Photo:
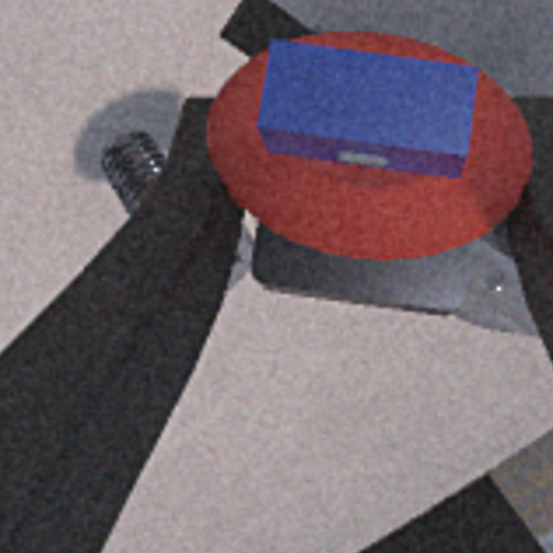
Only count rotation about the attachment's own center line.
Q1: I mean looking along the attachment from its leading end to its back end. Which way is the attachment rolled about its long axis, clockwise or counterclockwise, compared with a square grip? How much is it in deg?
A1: 8.0 deg counterclockwise
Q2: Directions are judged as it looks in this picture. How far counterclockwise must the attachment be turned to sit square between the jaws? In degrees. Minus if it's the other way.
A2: 8.0
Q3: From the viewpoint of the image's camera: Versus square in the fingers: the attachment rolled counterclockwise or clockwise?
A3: Clockwise
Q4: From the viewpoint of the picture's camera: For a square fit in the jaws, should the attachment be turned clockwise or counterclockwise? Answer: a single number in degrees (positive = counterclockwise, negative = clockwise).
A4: 8.0
